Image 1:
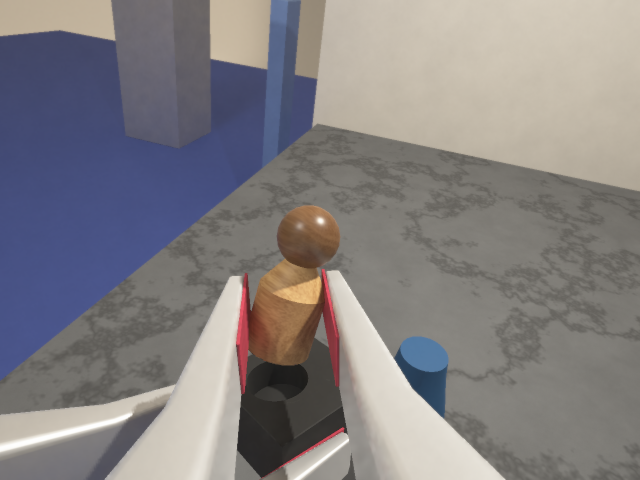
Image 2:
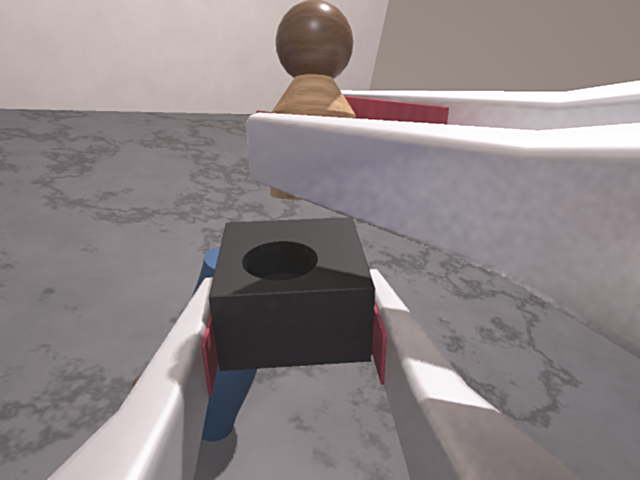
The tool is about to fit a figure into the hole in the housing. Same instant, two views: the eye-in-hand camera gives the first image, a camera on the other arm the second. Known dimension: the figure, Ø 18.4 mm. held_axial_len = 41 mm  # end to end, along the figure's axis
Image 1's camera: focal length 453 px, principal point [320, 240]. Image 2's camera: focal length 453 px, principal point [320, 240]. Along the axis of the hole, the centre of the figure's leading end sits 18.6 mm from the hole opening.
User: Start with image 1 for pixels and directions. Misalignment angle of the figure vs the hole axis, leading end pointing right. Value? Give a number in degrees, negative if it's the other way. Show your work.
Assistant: Leading end at [275, 348]
30 mm back along its center line: [305, 246]
If it were straight, that would be at [269, 249]
The difference has a component of 36.9 px right
At about 3.92 px/mm, that's 36.9 / 3.92 = 9.4 mm
Its rear end leans asin(9.4 / 30) = 18° that way, so its leading end points left
Final answer: -18
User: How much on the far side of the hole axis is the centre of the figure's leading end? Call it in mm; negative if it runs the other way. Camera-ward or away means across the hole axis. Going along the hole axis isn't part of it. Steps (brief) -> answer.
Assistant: Image 1: leading end at [275, 348], hole at [277, 379]
Image 2: leading end at [311, 197], hole at [280, 259]
Let g be the gap along the axis, d the offset away from image 1's camera, and s the offset to the right in image 1
s ≈ 0.1 mm
In image 1 it looks 8.1 mm out along the axis: 0.76 g + 0.65 d = 8.1
In image 2 it looks 7.7 mm across the axis (right is positive): -0.81 d + 0.58 s = 7.7
Solving: g = 18.7 mm, d = -9.4 mm
Final answer: -9.4
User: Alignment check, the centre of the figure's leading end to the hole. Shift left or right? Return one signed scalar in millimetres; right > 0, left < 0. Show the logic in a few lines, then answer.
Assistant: Leading end at [275, 348], hole at [277, 379]
Gap along the axis ≈ 18.6 mm
Pushed straight in, it lands at [279, 400]
Its miss has a component of 0.3 px right
Scale that way ≈ 3.34 px/mm
Offset = 0.3 / 3.34 = 0.1 mm
Final answer: -0.1
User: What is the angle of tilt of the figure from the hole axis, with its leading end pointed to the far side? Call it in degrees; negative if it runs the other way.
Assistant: -9
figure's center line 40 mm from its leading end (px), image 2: [315, 6]
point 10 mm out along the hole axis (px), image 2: [278, 223]
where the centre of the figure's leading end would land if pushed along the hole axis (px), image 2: [312, 268]
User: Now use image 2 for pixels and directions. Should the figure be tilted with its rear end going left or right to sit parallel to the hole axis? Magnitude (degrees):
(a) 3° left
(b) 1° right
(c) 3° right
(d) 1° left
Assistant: a
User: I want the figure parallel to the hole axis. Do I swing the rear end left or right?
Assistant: left
